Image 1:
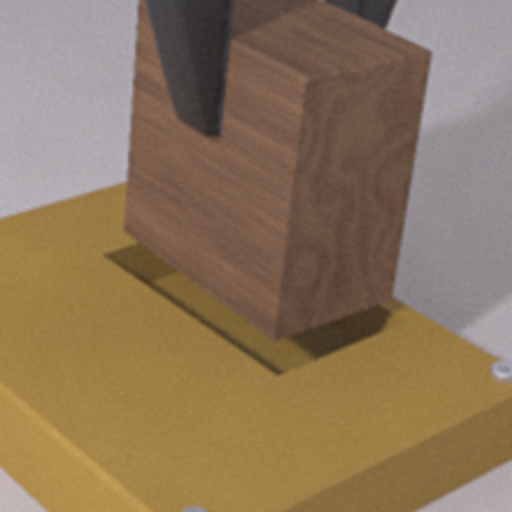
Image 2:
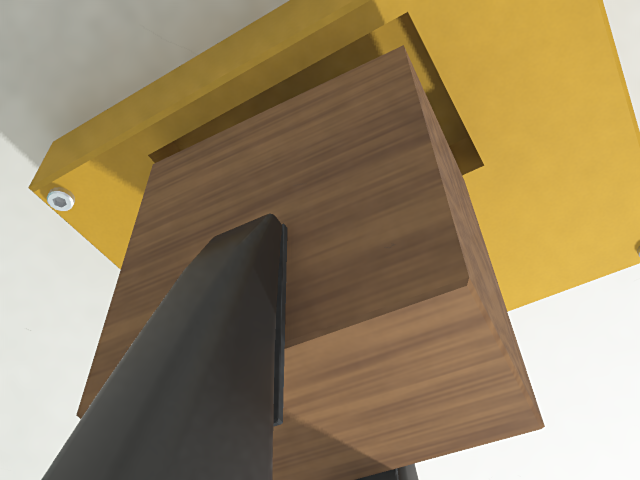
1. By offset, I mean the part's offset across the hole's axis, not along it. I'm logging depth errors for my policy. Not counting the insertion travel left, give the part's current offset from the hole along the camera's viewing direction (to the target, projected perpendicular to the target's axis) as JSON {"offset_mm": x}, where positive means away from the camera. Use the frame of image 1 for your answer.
{"offset_mm": 2}
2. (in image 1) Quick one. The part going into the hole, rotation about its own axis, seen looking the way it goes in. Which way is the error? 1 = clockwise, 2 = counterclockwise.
1
